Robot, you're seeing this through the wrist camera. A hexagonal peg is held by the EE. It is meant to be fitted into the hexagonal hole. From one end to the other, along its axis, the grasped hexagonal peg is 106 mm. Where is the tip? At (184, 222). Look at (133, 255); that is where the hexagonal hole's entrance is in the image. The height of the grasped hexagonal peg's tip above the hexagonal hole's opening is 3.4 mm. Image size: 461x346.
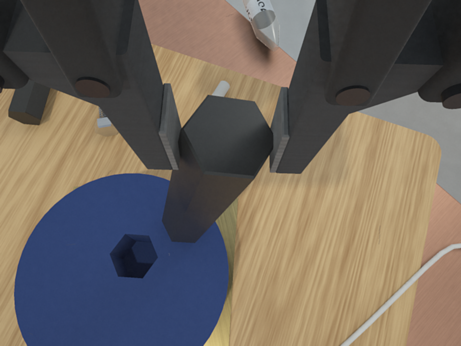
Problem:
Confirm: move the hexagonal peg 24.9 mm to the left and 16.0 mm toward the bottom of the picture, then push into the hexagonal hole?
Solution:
No. Swing the hexagonal peg's tail end 11° to the left, pivoting on its tip. Twist it 2° clockwise, as seen from its tail end. Then make that move, and push it straight in.
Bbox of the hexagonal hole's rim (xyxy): [110, 234, 156, 278]
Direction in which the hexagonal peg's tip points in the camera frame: [-0.22, 0.32, 0.92]
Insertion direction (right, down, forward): [-0.02, 0.33, 0.94]
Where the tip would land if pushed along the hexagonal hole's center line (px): (185, 224)
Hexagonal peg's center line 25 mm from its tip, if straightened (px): (178, 211)
